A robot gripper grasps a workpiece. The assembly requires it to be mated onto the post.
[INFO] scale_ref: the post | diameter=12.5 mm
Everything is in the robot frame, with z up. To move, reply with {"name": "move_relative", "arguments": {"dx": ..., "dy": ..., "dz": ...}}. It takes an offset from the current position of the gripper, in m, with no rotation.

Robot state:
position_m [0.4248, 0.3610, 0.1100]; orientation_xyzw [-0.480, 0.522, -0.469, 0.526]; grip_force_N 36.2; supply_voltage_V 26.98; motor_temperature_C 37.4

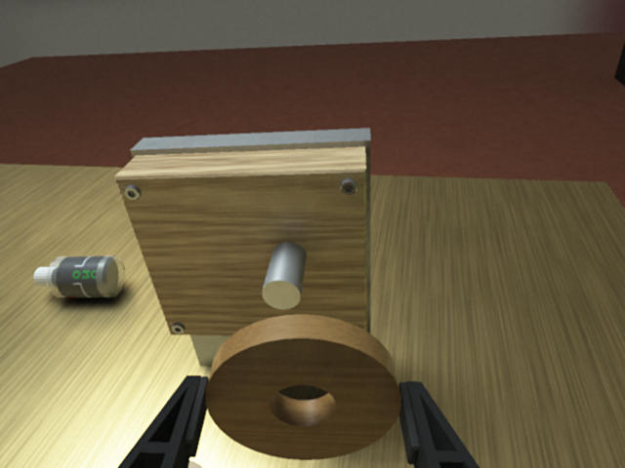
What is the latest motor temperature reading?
37.4 C
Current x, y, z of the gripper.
[0.4248, 0.3610, 0.1100]
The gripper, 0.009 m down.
{"name": "move_relative", "arguments": {"dx": 0.0000, "dy": 0.0000, "dz": -0.0090}}
